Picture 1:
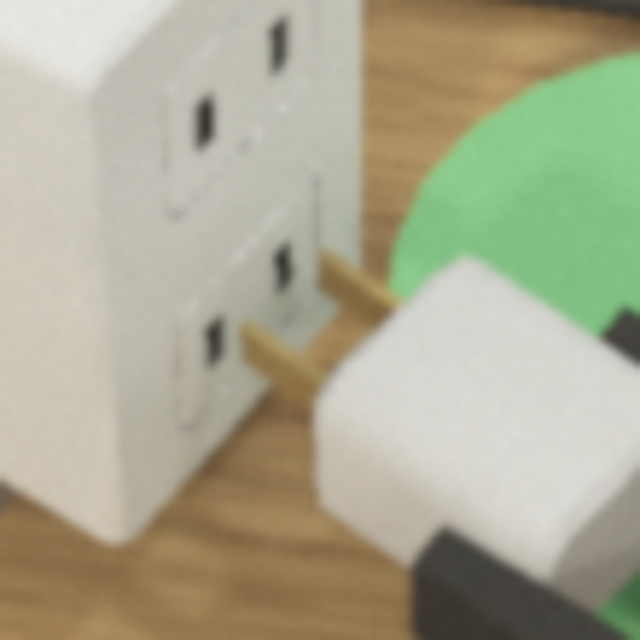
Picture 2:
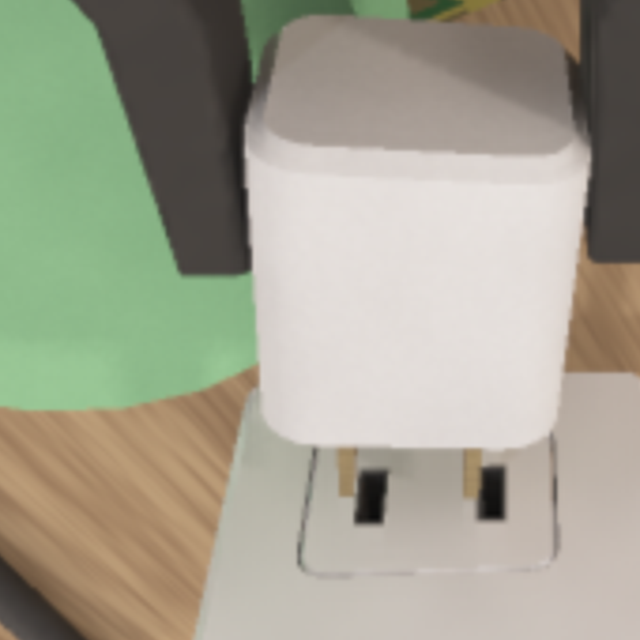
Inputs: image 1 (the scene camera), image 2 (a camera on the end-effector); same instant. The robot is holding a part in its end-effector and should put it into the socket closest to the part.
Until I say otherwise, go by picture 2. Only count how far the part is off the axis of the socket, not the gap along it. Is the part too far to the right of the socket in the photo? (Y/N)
N
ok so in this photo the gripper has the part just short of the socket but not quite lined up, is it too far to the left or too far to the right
too far to the left
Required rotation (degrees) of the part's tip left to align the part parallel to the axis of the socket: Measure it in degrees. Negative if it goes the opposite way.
-5
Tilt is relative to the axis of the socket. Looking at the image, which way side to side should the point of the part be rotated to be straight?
Right
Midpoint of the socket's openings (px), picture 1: [249, 304]
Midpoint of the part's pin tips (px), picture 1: [281, 302]
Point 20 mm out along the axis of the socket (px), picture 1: [399, 390]
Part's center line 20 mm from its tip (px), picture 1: [421, 398]
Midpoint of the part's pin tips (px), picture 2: [409, 478]
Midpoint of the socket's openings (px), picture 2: [431, 494]
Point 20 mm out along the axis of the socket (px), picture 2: [420, 354]
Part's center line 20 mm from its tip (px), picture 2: [414, 334]
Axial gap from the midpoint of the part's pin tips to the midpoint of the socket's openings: 2.7 mm
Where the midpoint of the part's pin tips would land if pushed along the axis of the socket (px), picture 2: [411, 496]
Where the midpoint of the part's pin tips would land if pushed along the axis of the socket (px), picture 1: [261, 291]
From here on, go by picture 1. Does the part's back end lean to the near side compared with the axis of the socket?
Yes
